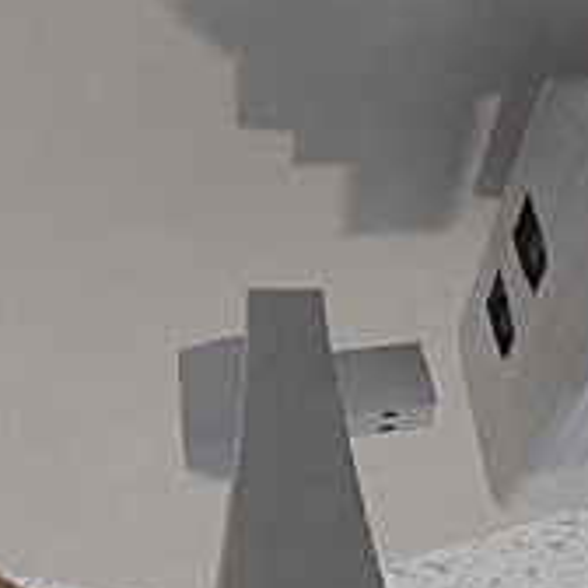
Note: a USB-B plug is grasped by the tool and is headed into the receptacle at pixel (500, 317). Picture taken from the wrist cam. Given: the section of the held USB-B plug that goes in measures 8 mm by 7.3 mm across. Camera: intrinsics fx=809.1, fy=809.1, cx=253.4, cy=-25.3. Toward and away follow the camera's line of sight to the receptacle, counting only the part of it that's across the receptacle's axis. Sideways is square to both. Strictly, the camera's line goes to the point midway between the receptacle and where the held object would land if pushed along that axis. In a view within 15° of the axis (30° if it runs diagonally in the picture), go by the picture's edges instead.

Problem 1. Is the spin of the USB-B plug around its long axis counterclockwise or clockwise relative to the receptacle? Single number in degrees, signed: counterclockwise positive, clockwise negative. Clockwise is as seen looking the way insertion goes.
5
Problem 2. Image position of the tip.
(425, 385)
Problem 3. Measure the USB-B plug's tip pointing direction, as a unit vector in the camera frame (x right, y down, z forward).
[0.99, -0.08, 0.10]
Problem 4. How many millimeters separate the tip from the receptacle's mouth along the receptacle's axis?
10.6 mm
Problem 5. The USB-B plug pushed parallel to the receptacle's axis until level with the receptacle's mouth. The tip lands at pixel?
(508, 383)
